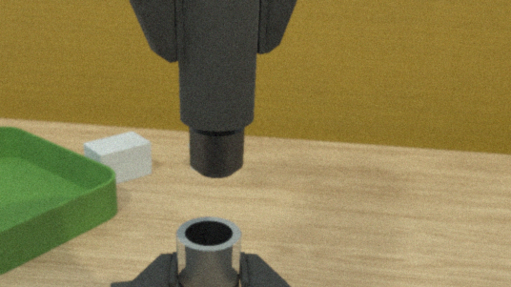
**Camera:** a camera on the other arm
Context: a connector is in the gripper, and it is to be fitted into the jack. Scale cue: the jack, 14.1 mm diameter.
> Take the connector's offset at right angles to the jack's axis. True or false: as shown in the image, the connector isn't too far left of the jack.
True

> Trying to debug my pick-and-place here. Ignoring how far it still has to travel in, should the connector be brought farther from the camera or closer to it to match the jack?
Farther
